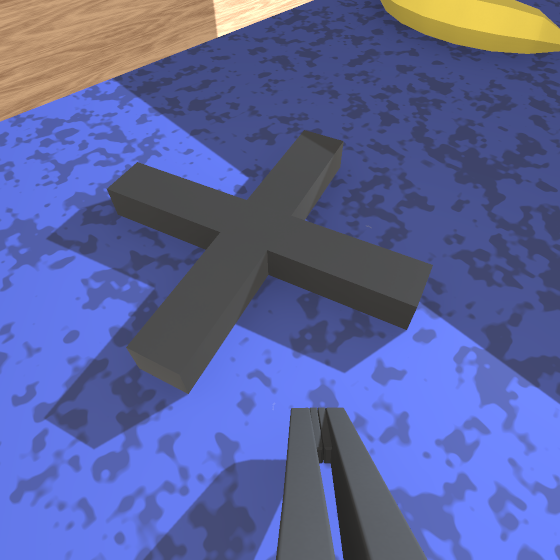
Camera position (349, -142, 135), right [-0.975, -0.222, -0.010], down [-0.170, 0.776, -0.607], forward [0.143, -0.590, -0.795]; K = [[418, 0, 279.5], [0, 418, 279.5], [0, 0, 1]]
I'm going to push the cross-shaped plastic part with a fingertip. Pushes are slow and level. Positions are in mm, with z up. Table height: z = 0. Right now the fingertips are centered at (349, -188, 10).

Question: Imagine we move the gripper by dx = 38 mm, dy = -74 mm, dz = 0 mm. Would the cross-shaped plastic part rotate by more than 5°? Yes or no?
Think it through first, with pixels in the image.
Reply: The push goes from (317, 413) to (257, 223).
In the image, it goes mostly up.
The center of mass is at (257, 236).
The push's line passes through the center of mass.
Pushing up, through the center of mass, slides it with almost no turn.
Answer: No

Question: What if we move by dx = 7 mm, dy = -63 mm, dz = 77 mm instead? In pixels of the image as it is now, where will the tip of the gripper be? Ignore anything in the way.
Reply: (351, 53)
